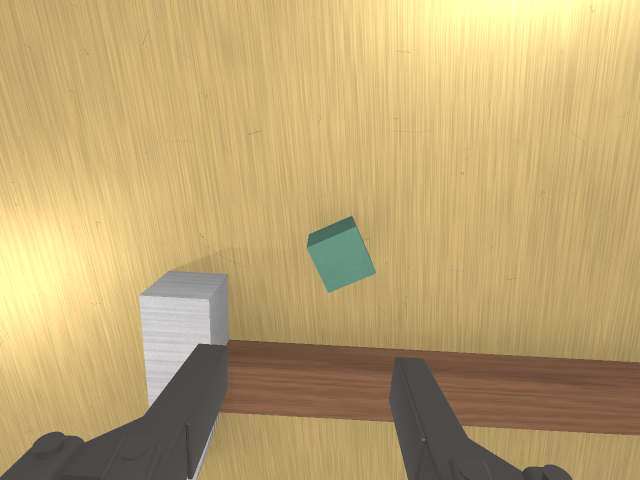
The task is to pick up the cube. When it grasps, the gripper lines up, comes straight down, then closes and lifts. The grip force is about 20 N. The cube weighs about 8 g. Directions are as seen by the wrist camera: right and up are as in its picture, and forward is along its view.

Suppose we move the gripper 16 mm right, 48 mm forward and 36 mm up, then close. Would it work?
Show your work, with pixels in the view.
Open fingertips: [296, 241] and [407, 248]
Their height above the table: 8 mm
Way in: clear.
The fingers overlap it by 12 mm from their tips.
Width at the pads: 27 mm
Once gripped, the pads press on it head-on.
Weight: about 8 g
Center of mass: [340, 252], 3 mm horizontally from the middle of where it's gripped
The pads can hold that.
Answer: Yes

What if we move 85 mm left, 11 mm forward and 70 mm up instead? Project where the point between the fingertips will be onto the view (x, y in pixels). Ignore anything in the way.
[44, 139]

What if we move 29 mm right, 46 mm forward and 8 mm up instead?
[382, 311]

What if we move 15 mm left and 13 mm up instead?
[257, 328]
